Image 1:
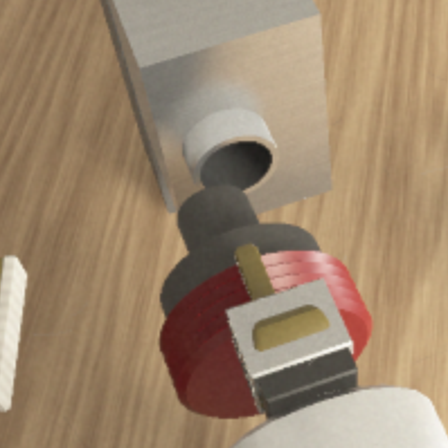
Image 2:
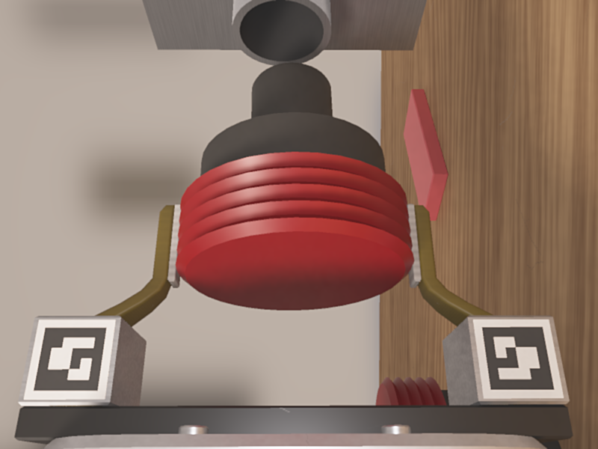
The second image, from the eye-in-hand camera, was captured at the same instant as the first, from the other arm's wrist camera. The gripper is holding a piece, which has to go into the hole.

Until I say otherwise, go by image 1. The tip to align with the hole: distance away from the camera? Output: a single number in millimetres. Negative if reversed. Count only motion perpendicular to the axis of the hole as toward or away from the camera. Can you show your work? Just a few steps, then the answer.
Image 1: tip at (211, 209), hole at (236, 168)
Image 2: tip at (291, 88), hole at (281, 32)
Let g be the gap along the axis, d the offset away from image 1's camera, and s the offset to the right in image 1
s ≈ -10.8 mm
In image 1 it looks 7.8 mm out along the axis: 0.77 g + 0.63 d + 0.01 s = 7.8
In image 2 it looks 2.8 mm across the axis (right is positive): 0.99 d - 0.15 s = 2.8
Solving: g = 9.3 mm, d = 1.2 mm
Answer: -1.2

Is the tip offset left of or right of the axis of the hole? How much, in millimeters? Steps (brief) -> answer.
Tip at (211, 209), hole at (236, 168)
Gap along the axis ≈ 9.4 mm
Pushed straight in, it lands at (201, 184)
Its miss has a component of 38.3 px left
Scale that way ≈ 3.56 px/mm
Offset = 38.3 / 3.56 = 10.8 mm
Answer: 10.8 mm left

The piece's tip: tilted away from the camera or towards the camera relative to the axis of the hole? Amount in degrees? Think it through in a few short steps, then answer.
If it were straight, the piece would be seen about 52° from end-on
It's seen about 54° from end-on
Its back end leans 54 - 52 = 2° away from the camera, so its tip points towards the camera
Answer: 2 degrees towards

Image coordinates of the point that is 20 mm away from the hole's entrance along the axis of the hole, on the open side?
(259, 220)

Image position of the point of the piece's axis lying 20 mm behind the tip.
(235, 264)

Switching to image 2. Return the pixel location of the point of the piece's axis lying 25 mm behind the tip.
(293, 169)

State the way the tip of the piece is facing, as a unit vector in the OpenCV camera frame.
[-0.02, -0.90, 0.44]

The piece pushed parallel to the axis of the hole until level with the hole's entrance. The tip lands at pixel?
(291, 61)
